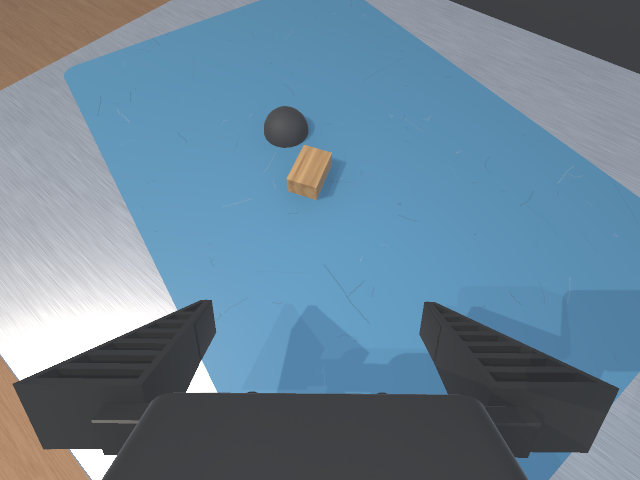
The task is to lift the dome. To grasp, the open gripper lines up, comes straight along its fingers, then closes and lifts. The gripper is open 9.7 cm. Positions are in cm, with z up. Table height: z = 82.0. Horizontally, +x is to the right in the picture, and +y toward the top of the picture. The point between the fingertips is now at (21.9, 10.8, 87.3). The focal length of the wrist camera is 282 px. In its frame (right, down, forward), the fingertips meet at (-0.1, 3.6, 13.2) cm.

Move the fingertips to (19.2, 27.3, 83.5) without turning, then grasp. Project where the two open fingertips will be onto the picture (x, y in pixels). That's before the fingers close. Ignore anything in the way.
(227, 123) and (343, 124)

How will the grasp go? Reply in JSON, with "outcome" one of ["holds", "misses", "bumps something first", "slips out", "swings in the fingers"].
{"outcome": "slips out"}

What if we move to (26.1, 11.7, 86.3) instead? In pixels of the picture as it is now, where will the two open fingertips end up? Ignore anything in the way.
(305, 301) and (494, 303)

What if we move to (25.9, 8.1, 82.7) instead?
(302, 378) and (470, 380)

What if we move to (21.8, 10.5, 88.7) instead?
(198, 316) and (430, 318)
